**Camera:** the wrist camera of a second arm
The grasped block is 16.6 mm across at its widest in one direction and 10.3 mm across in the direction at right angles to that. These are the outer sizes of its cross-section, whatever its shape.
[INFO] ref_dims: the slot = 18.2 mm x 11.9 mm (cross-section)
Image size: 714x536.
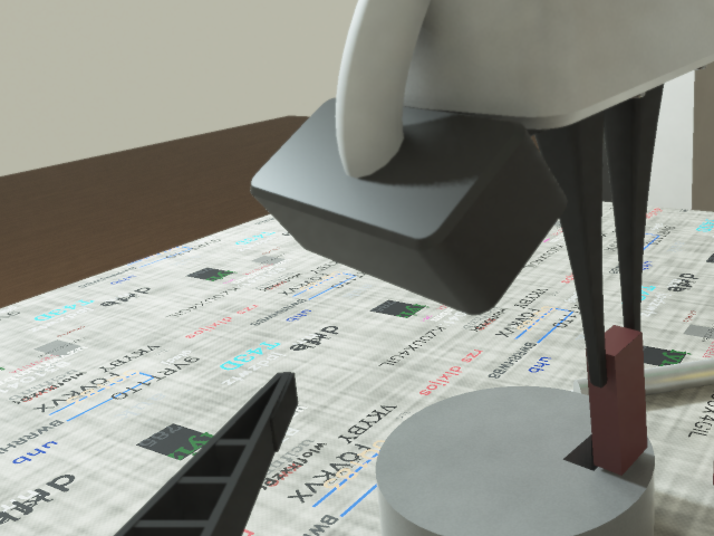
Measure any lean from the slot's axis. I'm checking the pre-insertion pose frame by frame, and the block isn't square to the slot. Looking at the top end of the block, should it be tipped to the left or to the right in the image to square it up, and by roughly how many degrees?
To the right, about 2.8°
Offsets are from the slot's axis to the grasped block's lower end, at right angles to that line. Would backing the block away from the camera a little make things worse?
No
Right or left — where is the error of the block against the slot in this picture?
Right
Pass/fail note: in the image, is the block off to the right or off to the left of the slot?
Off to the right
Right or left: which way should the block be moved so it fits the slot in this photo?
left
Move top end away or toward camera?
away
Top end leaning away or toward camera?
toward
